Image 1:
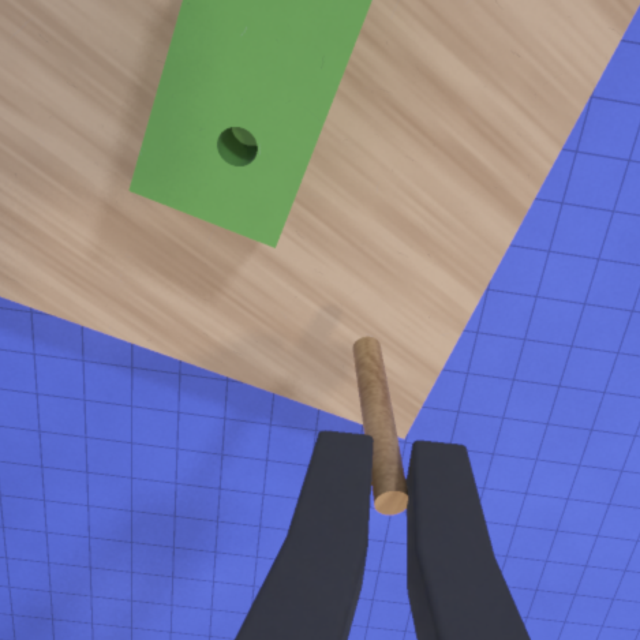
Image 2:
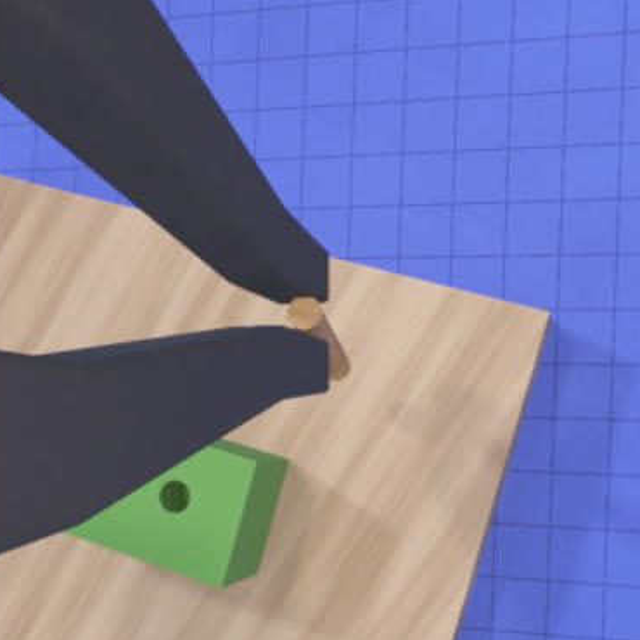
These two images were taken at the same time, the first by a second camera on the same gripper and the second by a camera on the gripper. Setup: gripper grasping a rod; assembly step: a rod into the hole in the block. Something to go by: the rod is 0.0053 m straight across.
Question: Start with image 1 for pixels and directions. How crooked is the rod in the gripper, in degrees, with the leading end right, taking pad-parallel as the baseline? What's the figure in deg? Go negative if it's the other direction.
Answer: -8.6
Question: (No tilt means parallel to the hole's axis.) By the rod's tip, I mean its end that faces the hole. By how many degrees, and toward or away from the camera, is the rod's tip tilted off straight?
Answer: 4.9 degrees, toward the camera.
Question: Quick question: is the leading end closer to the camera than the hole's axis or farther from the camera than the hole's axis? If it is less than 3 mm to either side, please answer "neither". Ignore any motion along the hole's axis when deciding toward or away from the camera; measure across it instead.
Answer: Farther
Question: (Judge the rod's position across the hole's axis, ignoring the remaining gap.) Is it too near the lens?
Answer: No
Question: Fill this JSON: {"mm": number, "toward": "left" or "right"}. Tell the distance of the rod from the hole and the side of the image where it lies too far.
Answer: {"mm": 30.9, "toward": "right"}
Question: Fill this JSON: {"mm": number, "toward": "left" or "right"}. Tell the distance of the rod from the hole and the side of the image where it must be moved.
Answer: {"mm": 30.9, "toward": "left"}
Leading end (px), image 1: [366, 347]
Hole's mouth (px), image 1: [237, 146]
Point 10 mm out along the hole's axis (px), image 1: [225, 164]
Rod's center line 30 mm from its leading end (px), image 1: [385, 465]
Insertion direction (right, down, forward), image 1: [0.00, -0.48, 0.88]
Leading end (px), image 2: [337, 367]
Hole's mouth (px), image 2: [174, 496]
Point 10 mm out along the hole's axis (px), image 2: [153, 499]
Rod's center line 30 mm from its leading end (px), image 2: [312, 325]
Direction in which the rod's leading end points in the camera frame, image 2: [0.16, 0.15, 0.98]
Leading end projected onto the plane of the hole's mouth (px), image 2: [339, 367]
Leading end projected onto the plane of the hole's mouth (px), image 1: [367, 341]
